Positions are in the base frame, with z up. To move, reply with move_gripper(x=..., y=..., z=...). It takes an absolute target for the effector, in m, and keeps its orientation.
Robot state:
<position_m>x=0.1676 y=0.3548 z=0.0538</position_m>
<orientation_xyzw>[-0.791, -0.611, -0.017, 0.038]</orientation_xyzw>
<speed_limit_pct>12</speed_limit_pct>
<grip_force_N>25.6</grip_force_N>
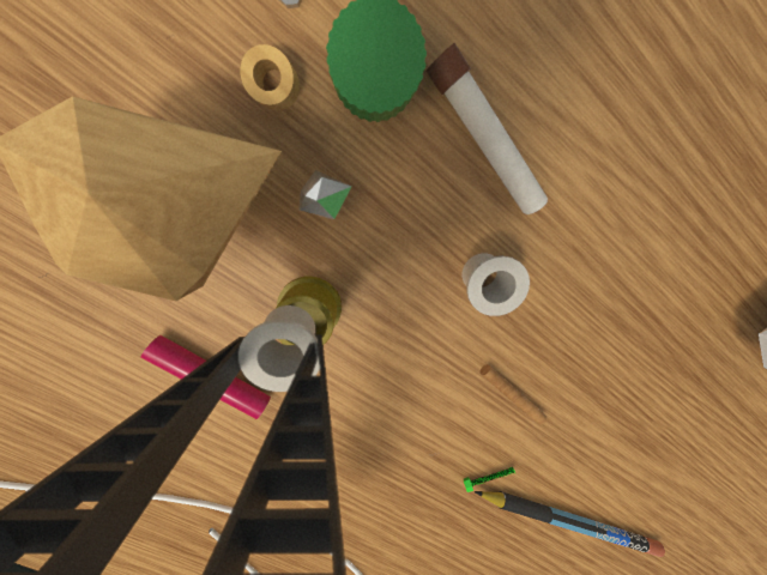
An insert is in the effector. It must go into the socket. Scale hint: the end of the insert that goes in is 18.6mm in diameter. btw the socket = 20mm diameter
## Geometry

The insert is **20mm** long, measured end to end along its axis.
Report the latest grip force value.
25.6 N
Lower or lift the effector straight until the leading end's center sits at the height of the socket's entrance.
move_gripper(x=0.1676, y=0.3548, z=0.0428)
